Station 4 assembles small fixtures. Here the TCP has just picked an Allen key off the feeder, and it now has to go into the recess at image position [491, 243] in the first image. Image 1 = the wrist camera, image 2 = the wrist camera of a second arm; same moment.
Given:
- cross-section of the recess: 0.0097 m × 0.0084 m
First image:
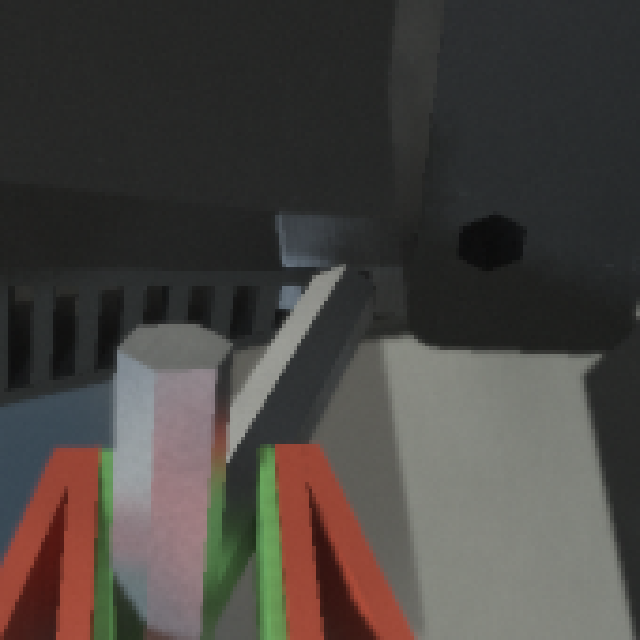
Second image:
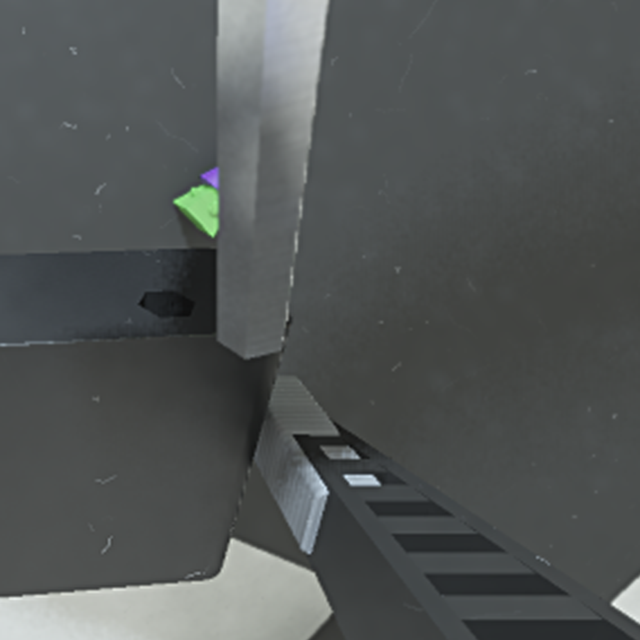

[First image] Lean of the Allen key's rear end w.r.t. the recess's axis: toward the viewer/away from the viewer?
Toward
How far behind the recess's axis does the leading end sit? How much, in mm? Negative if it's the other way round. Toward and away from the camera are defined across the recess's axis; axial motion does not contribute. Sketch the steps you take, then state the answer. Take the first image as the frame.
The first image: leading end at [344, 295], recess at [491, 243]
The second image: leading end at [251, 334], recess at [167, 303]
Let g be the gap along the axis, d the offset away from the first image's camera, and s the offset to the right in the first image
s ≈ -19.2 mm
In the first image it looks 3.5 mm out along the axis: 0.61 g + 0.79 d + 0.07 s = 3.5
In the second image it looks -2.5 mm out along the axis: 0.88 g + 0.25 d + 0.41 s = -2.5
Solving: g = 5.6 mm, d = 1.8 mm
Answer: +1.8
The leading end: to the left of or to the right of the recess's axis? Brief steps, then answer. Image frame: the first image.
Leading end at [344, 295], recess at [491, 243]
Gap along the axis ≈ 5.7 mm
Pushed straight in, it lands at [343, 268]
Its miss has a component of 149.4 px to the left
Scale that way ≈ 7.8 px/mm
Offset = 149.4 / 7.8 = 19.2 mm
Answer: Left
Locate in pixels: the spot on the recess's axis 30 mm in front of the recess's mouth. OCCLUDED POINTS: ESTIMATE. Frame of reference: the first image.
[518, 404]
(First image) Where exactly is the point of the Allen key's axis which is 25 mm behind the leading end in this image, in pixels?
[296, 379]
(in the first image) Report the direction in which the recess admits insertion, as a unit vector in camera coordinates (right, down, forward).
[0.05, -0.65, 0.76]
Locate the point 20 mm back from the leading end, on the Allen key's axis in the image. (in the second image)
[259, 215]
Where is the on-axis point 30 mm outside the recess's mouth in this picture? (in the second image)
[196, 111]
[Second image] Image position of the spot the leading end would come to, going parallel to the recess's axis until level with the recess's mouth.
[242, 369]
